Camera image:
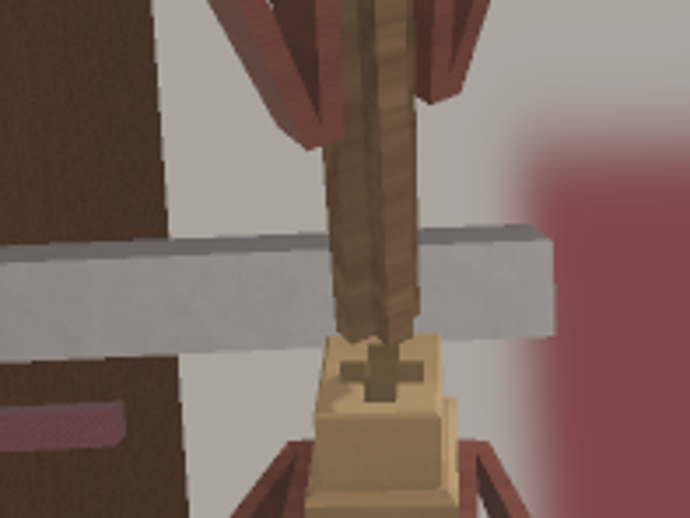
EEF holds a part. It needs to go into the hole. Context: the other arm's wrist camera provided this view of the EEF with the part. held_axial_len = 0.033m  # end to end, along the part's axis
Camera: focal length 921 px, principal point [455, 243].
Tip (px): [378, 323]
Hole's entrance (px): [380, 371]
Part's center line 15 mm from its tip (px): [371, 175]
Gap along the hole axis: 4.6 mm
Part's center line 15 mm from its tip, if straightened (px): [369, 180]
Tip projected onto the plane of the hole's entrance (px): [380, 361]
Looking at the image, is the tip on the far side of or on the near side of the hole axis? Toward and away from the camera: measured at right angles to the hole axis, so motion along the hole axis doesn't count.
Far side
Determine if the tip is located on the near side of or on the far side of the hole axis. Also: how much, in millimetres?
1.4 mm to the far side
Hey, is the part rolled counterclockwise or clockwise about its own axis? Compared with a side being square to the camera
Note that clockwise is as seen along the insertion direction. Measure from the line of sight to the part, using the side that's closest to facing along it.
Counterclockwise
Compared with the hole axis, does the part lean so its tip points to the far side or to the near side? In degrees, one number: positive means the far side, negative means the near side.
-3
